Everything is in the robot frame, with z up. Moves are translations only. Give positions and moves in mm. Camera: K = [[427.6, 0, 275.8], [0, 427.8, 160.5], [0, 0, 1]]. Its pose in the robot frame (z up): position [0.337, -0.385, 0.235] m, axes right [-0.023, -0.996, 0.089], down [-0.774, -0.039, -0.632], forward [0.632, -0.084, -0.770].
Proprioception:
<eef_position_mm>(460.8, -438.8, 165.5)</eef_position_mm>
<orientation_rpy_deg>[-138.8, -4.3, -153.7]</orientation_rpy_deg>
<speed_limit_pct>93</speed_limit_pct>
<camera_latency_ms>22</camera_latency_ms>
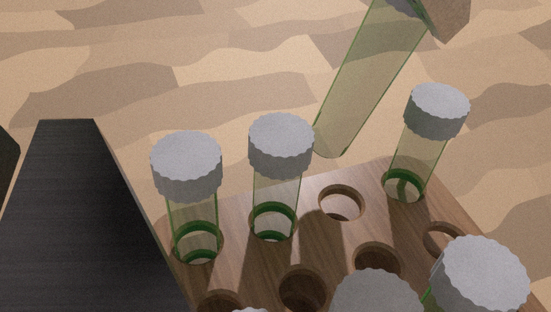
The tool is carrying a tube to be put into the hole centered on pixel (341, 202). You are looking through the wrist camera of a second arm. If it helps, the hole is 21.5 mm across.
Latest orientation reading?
[-138.8, -4.3, -153.7]
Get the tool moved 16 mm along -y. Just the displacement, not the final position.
(0.0, -16.0, 0.0)
